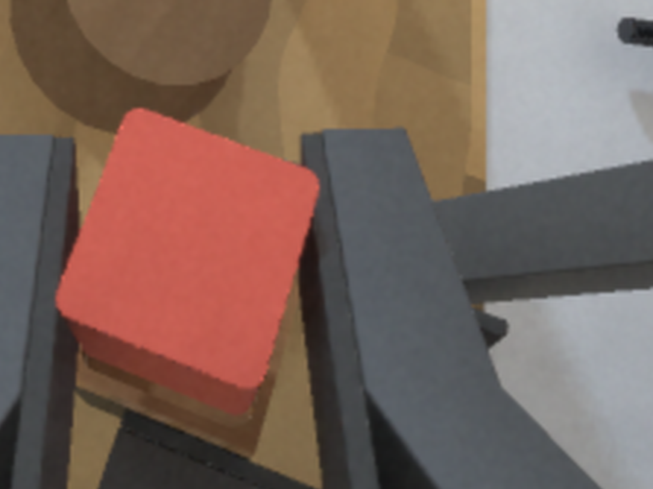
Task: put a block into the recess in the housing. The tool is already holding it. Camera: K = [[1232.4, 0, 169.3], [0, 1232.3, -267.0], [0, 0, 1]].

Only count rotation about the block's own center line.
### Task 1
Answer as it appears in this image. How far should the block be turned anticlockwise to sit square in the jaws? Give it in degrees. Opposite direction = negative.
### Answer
21
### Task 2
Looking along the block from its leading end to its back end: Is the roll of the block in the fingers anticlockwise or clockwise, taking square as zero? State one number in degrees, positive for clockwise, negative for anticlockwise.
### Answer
-21
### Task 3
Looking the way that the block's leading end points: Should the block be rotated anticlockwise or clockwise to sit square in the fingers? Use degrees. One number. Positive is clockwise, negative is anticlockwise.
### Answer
-21
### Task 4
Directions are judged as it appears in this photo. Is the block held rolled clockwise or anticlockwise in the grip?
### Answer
Clockwise
